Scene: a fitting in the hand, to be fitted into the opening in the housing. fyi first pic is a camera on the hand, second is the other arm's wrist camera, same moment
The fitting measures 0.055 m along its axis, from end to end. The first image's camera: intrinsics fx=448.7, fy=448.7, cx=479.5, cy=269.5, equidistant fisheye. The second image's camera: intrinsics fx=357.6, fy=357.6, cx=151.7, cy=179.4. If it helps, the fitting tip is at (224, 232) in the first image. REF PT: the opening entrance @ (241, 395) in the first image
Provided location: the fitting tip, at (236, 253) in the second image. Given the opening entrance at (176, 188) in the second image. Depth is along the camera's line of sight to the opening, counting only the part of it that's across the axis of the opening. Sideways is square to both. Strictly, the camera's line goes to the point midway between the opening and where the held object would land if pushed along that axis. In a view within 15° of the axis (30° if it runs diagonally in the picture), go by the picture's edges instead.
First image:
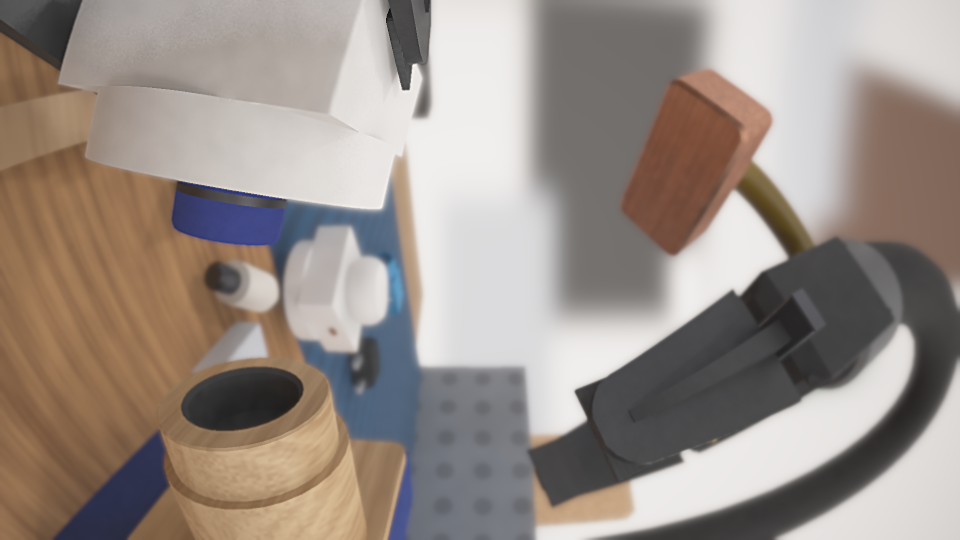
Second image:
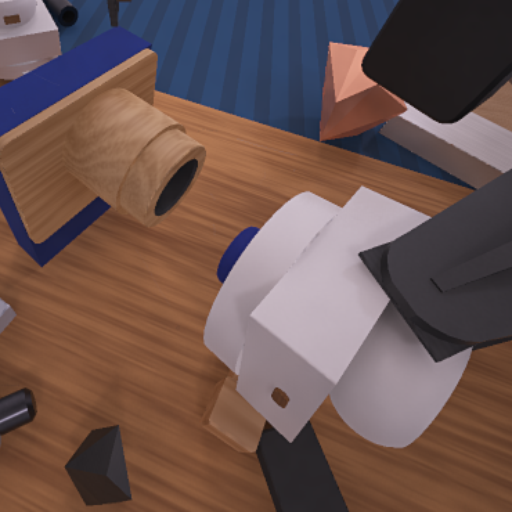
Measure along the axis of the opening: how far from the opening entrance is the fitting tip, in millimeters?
29.0 mm

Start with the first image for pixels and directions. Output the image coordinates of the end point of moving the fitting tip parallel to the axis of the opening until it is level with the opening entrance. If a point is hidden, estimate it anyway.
(248, 380)

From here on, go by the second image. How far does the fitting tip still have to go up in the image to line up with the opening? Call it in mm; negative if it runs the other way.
5.7

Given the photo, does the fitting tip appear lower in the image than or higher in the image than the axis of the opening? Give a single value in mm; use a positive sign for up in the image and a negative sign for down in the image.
-5.7

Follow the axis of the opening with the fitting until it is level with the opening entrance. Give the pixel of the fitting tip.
(166, 200)

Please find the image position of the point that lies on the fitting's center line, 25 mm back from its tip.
(311, 304)

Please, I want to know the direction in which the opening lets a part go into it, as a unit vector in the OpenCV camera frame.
[-0.76, -0.55, 0.35]

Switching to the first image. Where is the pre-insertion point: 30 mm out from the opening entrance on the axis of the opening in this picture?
(213, 232)

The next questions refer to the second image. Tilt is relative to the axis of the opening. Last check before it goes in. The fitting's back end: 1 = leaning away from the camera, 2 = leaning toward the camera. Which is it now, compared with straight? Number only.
2

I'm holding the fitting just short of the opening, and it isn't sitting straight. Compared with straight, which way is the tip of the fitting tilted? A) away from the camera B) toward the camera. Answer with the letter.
A

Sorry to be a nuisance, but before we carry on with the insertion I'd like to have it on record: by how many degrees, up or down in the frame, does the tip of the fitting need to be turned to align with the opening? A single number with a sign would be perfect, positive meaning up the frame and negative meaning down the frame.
+2°

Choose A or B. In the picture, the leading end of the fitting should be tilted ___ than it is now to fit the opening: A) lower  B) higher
B

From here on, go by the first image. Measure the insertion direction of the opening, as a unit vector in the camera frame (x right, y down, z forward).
[0.00, 0.97, 0.25]

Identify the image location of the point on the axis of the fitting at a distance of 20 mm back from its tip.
(246, 121)

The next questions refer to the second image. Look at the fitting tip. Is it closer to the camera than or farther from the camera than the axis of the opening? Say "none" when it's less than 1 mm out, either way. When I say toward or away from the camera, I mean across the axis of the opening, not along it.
closer

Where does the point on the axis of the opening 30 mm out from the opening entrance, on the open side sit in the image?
(250, 240)
